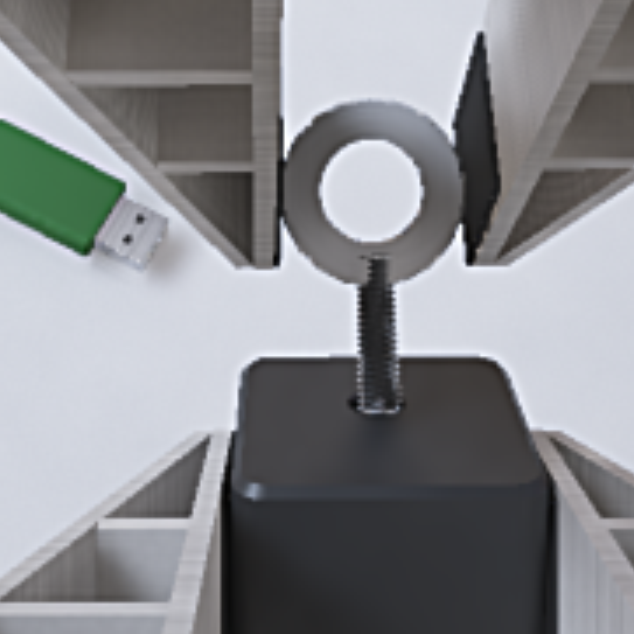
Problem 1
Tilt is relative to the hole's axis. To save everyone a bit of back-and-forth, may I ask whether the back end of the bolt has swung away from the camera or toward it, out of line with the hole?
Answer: Away
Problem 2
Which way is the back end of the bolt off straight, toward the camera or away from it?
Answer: Away from the camera, by 14°.
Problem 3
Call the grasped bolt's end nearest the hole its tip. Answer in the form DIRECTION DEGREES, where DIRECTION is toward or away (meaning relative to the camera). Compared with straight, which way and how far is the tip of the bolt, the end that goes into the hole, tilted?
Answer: toward 14
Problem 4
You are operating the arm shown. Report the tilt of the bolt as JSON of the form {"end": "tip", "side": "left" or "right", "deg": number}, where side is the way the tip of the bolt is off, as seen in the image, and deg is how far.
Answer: {"end": "tip", "side": "right", "deg": 3}
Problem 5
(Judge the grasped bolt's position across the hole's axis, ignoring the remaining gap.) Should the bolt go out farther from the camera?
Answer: Yes
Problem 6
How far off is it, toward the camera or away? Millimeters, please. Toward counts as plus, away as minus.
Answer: +3.4 mm
